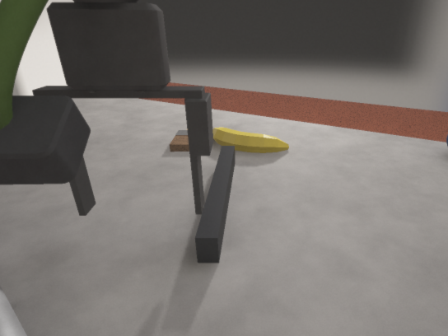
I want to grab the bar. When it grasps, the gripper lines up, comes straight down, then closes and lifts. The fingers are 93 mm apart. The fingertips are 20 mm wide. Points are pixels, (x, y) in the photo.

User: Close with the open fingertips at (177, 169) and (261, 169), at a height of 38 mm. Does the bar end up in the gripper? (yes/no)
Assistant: no
